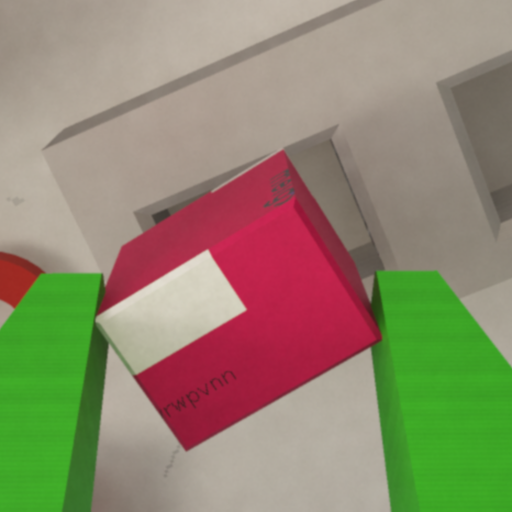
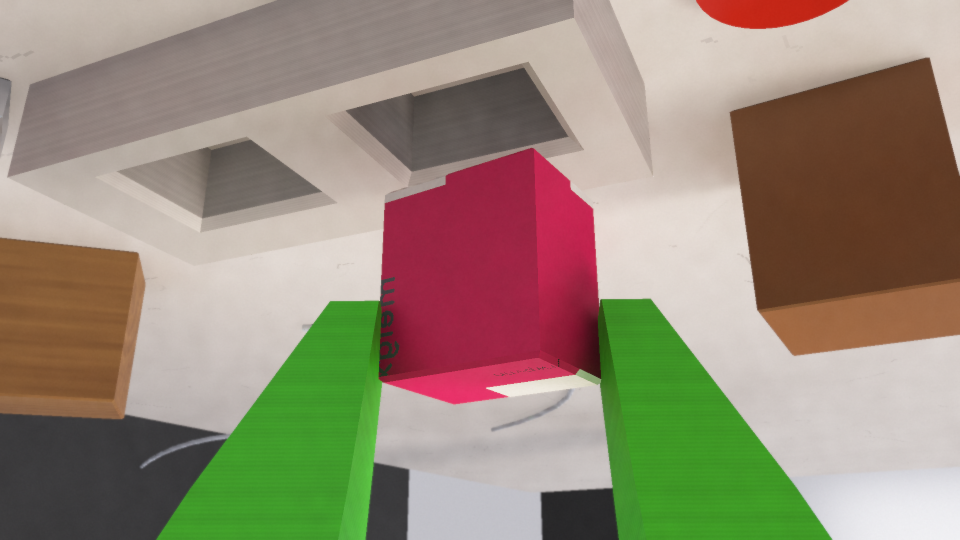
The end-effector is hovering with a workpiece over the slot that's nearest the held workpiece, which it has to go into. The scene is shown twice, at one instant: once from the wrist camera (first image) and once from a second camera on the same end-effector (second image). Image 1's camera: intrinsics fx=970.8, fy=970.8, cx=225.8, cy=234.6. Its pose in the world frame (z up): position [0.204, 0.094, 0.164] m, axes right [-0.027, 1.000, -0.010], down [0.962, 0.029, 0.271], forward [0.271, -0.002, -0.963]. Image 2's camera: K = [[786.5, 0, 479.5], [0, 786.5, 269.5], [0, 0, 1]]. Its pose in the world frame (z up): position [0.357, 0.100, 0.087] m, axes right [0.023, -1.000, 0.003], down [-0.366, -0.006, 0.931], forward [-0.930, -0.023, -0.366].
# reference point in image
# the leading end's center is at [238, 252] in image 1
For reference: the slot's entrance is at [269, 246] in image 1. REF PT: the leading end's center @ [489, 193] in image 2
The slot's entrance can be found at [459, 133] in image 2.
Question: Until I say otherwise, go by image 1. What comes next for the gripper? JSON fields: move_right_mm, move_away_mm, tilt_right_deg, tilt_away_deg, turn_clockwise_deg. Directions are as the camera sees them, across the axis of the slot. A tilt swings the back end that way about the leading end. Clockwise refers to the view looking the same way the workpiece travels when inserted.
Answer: {"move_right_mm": 4.7, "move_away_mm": 2.3, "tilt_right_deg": 0, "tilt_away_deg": 0, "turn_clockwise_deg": 9}
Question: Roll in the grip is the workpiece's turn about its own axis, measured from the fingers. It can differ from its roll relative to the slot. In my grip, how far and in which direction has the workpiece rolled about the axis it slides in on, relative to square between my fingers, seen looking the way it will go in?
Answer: 32° counterclockwise
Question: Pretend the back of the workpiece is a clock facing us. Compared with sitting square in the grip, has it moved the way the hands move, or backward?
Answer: It has moved backward, 32°.
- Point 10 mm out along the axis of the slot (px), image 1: [271, 265]
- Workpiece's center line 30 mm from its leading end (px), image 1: [238, 328]
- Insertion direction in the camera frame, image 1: [0.01, -0.27, 0.96]
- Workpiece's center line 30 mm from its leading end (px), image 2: [491, 377]
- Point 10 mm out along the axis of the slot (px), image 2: [458, 188]
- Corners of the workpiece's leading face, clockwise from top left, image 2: [391, 191], [531, 147], [586, 196], [455, 231]
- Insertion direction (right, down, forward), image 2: [0.00, -0.93, 0.37]
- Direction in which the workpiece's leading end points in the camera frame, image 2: [0.00, -0.93, 0.37]
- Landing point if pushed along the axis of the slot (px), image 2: [489, 139]
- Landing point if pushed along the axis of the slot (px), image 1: [237, 233]
